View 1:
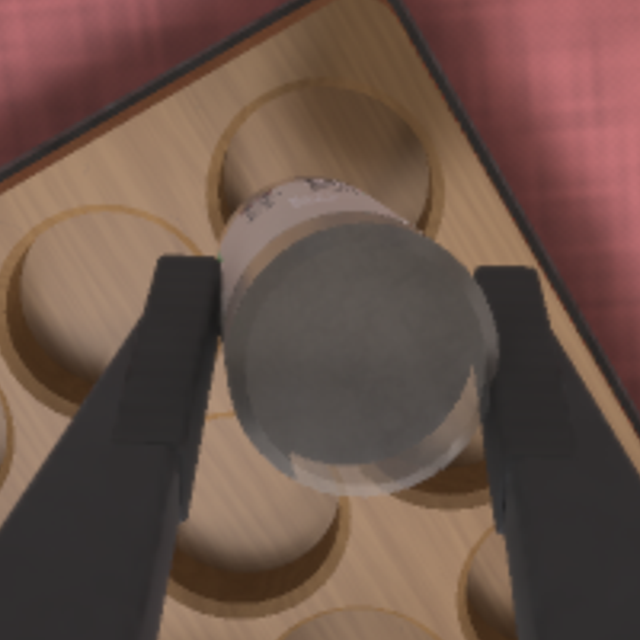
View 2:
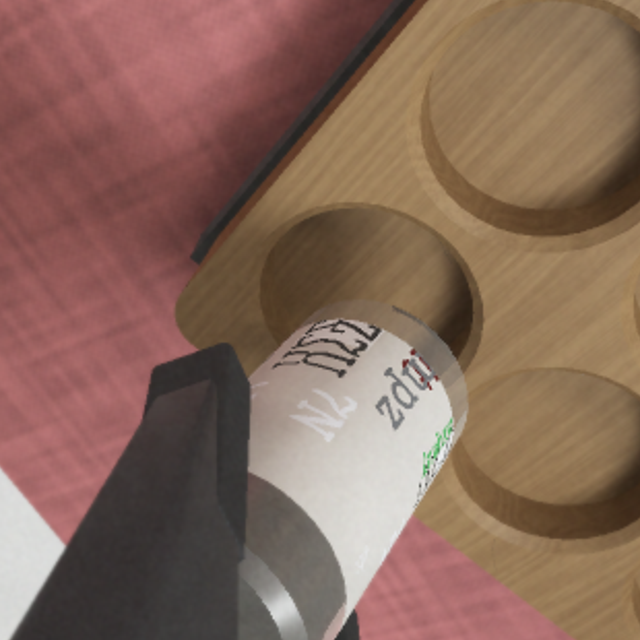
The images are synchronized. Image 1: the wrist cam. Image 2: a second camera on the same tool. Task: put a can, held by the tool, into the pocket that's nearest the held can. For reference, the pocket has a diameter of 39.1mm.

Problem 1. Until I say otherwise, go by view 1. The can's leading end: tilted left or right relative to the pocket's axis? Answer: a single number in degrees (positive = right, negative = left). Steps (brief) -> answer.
Leading end at (307, 268)
50 mm back along its center line: (351, 338)
If it were straight, that would be at (296, 403)
The difference has a component of 49.9 px right
At about 8.3 px/mm, that's 49.9 / 8.3 = 6.0 mm
Its back end leans asin(6.0 / 50) = 7° that way, so its leading end points left
Answer: -7
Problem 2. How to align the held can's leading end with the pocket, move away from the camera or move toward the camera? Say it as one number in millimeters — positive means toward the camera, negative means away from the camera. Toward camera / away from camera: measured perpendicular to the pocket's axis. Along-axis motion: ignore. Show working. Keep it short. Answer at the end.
View 1: leading end at (307, 268), pocket at (325, 195)
View 2: leading end at (379, 380), pocket at (361, 311)
Let g be the gap along the axis, d the offset away from view 1's camera, and s the offset to the right in view 1
s ≈ -2.1 mm
In view 1 it looks 12.0 mm out along the axis: 0.26 g + 0.96 d + 0.02 s = 12.0
In view 2 it looks 9.4 mm out along the axis: 0.54 g - 0.49 d - 0.69 s = 9.4
Solving: g = 21.0 mm, d = 6.9 mm
Answer: +6.9
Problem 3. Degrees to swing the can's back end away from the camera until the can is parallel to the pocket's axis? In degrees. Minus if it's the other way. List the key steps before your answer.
Leading end at (307, 268)
50 mm back along its center line: (351, 338)
If it were straight, that would be at (296, 403)
The difference has a component of 64.9 px toward the camera
At about 7.8 px/mm, that's 64.9 / 7.8 = 8.3 mm
Its back end leans asin(8.3 / 50) = 10° that way, so its leading end points away from the camera
Answer: +10
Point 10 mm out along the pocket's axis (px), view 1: (324, 210)
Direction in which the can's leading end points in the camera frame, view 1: [-0.11, -0.02, 0.99]
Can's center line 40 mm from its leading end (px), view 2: (269, 520)
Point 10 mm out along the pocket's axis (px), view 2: (350, 340)
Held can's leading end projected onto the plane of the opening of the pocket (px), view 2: (400, 315)
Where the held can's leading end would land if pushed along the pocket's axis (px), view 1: (311, 230)
